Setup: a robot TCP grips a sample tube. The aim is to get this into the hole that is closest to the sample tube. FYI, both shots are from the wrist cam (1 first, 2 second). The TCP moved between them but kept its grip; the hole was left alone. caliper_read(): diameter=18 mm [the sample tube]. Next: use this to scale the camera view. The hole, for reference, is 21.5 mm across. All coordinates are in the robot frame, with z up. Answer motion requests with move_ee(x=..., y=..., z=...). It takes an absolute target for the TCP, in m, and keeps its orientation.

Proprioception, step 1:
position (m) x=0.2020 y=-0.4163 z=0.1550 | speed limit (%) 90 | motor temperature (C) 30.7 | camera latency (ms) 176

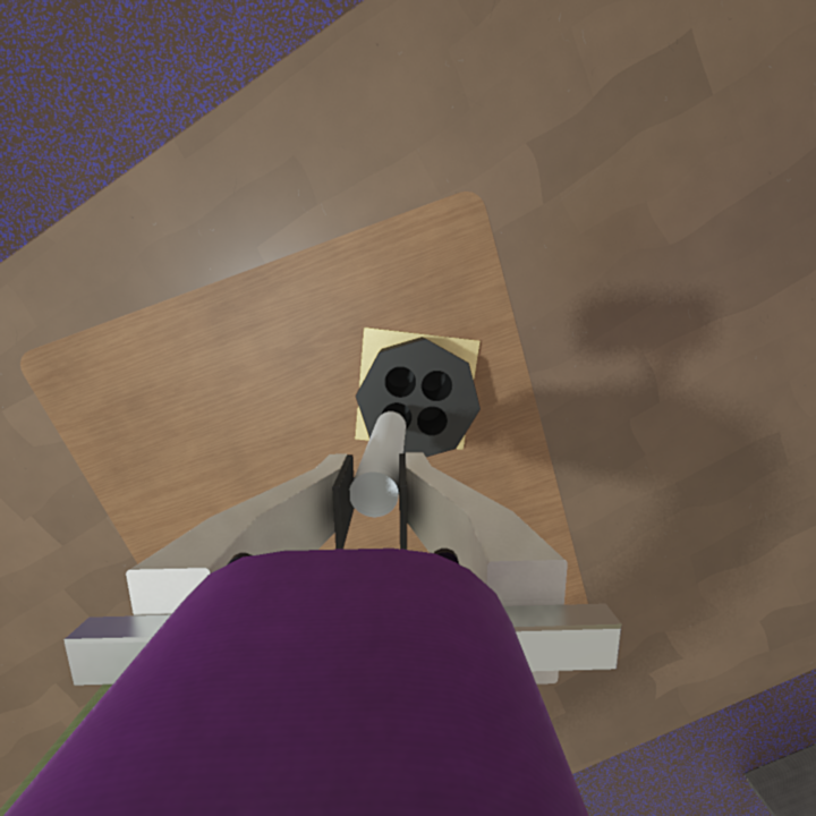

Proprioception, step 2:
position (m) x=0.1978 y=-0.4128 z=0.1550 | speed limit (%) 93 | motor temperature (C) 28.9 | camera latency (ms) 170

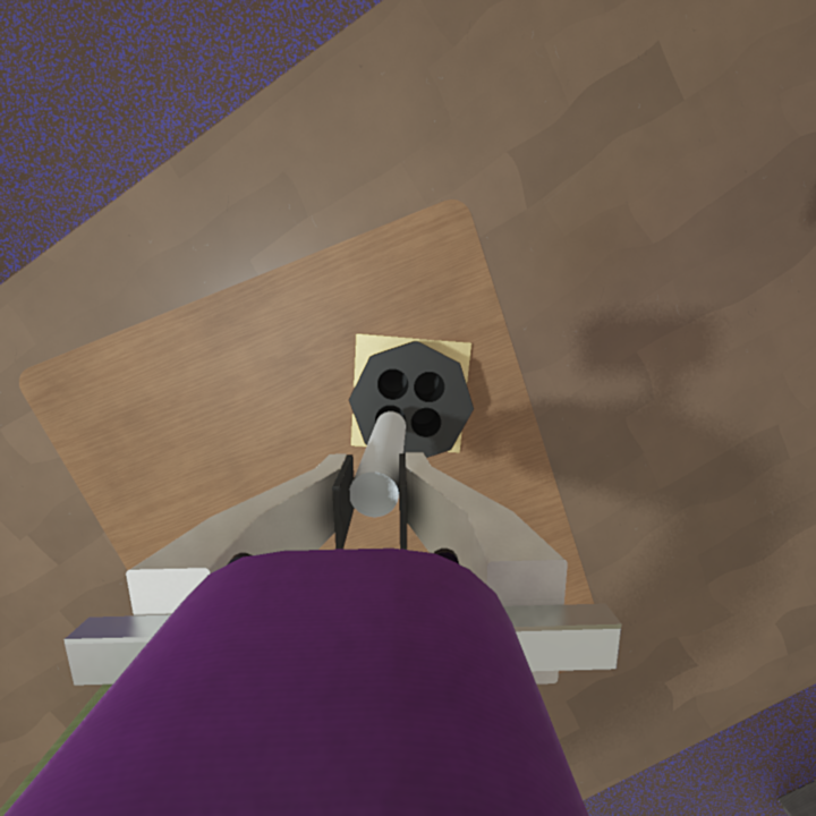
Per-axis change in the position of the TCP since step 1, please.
x=-0.0042 y=0.0035 z=0.0000
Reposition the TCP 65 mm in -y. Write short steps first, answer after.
Now at x=0.1978 y=-0.4128 z=0.1550
Move by x=0.0000 y=-0.0650 z=0.0000
x: 0.1978 + 0.0000 = 0.1978
y: -0.4128 - 0.0650 = -0.4778
z: 0.1550 + 0.0000 = 0.1550
Answer: move_ee(x=0.1978, y=-0.4778, z=0.1550)
